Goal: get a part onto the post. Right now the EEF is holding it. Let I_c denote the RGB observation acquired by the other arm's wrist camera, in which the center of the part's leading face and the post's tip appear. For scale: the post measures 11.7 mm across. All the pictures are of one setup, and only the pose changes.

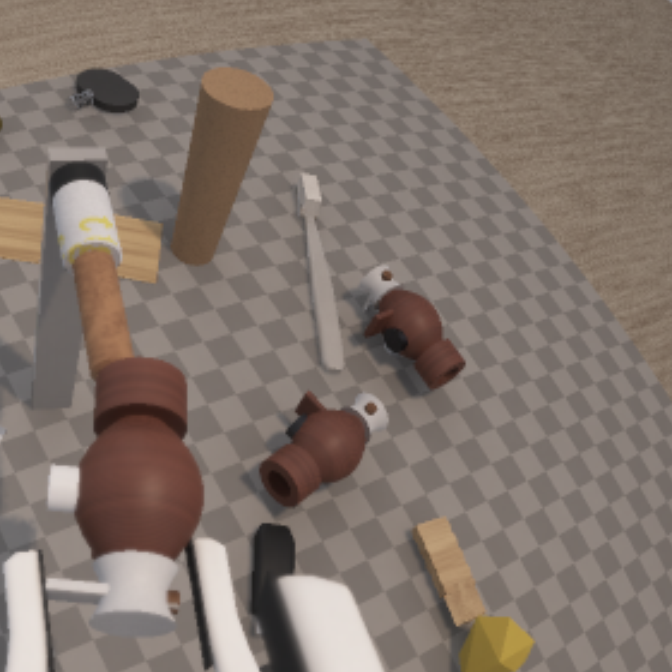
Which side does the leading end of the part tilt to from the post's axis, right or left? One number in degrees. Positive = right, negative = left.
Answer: 10
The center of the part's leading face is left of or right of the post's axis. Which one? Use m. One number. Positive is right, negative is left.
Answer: 0.006
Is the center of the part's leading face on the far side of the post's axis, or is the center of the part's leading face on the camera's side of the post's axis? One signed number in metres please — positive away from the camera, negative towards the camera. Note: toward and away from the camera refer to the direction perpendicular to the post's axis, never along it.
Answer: -0.001
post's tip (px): (113, 375)

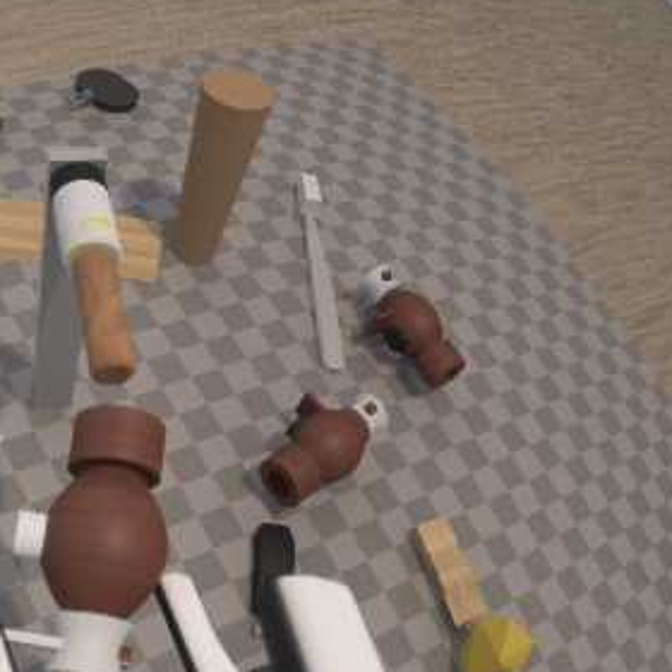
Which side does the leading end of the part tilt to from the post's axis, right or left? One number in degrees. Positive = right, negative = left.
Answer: 16
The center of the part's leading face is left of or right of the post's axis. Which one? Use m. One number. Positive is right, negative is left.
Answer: 0.000
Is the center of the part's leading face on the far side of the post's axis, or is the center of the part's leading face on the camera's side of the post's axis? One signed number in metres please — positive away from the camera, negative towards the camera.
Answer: 0.002
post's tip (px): (113, 375)

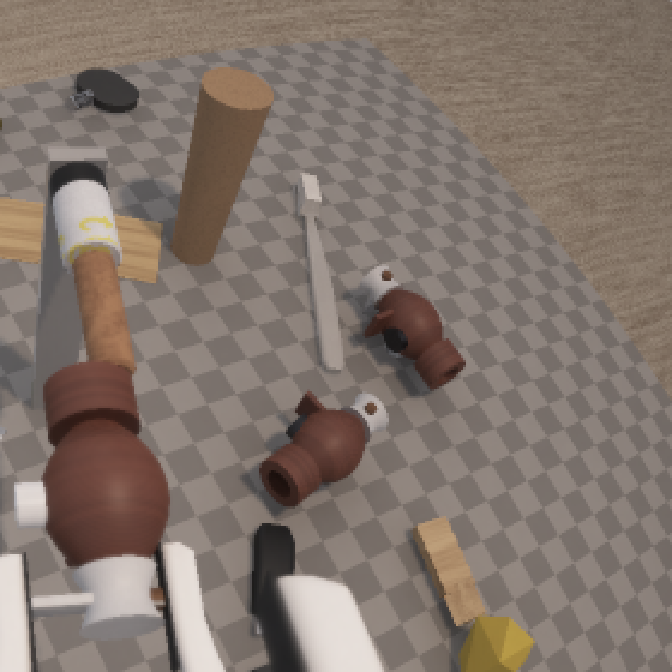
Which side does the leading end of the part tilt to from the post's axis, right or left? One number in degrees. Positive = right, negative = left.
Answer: 0
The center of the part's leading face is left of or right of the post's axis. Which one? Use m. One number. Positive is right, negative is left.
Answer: -0.007
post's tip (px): (113, 375)
